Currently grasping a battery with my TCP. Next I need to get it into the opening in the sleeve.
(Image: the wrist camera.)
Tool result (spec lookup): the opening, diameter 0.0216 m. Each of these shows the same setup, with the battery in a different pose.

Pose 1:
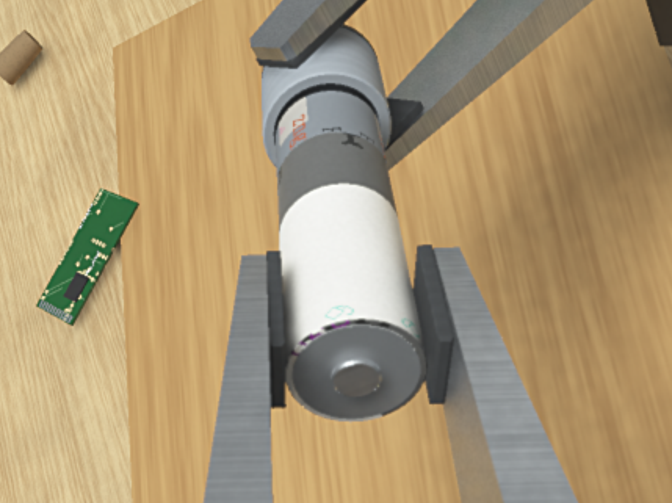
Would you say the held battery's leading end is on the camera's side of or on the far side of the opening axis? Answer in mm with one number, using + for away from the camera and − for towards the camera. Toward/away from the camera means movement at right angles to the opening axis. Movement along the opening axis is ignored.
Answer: 0.0
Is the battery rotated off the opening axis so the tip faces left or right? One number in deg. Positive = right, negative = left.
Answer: 0
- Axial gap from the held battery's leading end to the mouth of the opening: 2.3 mm

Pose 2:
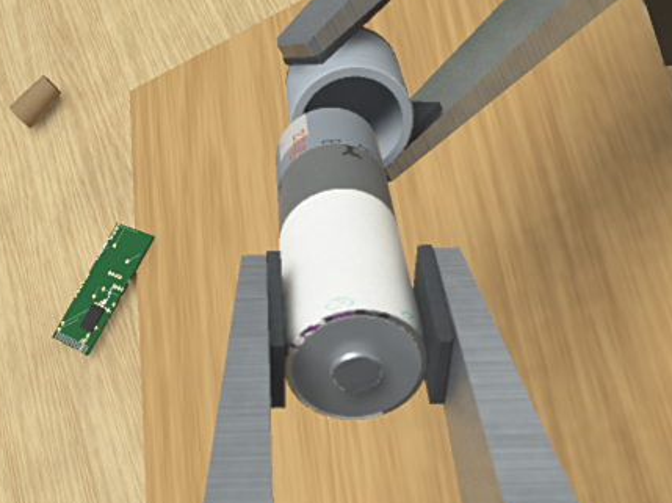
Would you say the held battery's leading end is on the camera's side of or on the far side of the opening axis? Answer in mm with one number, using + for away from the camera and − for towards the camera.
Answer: 0.4
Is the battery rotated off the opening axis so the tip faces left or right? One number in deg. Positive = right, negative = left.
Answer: 0
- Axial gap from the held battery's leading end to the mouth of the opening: 10.8 mm

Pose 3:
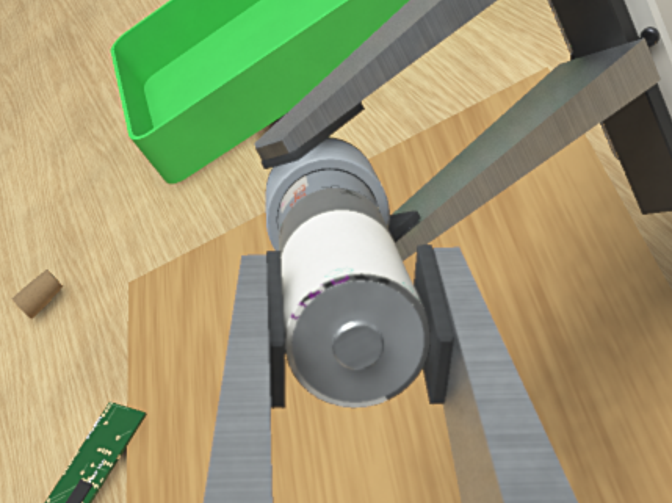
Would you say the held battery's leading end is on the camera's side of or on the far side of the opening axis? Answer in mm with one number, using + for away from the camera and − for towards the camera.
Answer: -0.3
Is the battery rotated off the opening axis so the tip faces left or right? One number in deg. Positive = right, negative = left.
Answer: 0
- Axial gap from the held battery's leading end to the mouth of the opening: 1.2 mm

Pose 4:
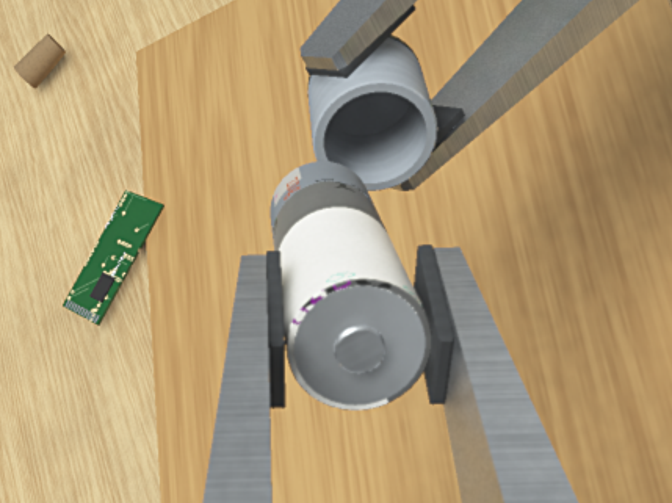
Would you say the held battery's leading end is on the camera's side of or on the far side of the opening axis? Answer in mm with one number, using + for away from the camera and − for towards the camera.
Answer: 7.4
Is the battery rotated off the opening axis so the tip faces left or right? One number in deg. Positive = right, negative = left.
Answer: -4
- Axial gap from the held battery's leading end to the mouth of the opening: 12.0 mm
